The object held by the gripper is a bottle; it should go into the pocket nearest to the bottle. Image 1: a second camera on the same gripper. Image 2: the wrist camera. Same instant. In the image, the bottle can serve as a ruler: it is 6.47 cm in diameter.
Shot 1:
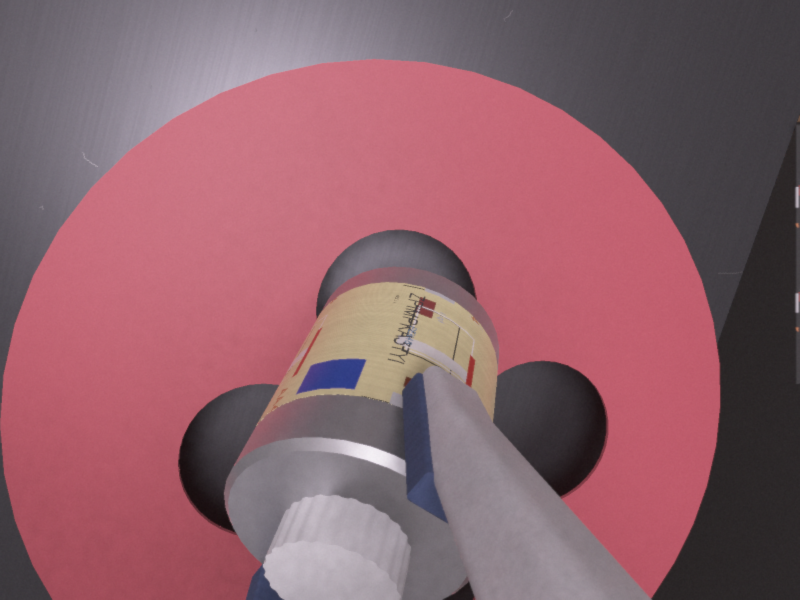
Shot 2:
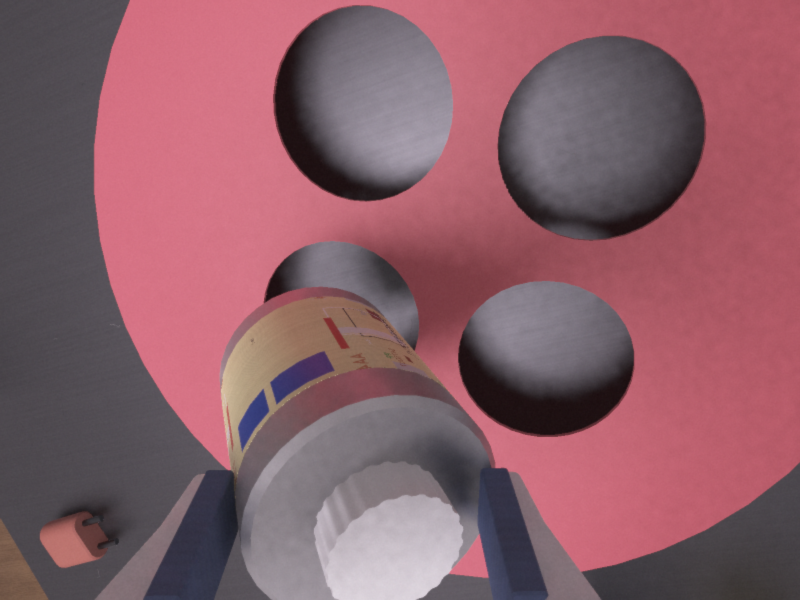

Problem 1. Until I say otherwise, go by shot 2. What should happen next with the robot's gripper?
Tilt the bottle's tail end 32 degrees left, pivoting on its leading end. Shift the bottle 4.8 mm left. Then slide it straight in.
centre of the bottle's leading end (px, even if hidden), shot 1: (408, 342)
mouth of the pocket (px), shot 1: (398, 311)
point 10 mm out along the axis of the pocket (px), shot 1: (401, 315)
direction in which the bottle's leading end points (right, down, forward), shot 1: [0.20, -0.54, 0.82]
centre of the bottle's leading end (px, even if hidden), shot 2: (312, 369)
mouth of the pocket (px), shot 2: (339, 320)
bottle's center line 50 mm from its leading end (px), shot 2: (348, 447)
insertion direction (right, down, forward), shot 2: [0.21, -0.33, 0.92]
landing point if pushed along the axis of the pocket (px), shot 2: (349, 322)
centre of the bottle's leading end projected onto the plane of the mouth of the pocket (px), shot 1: (391, 319)
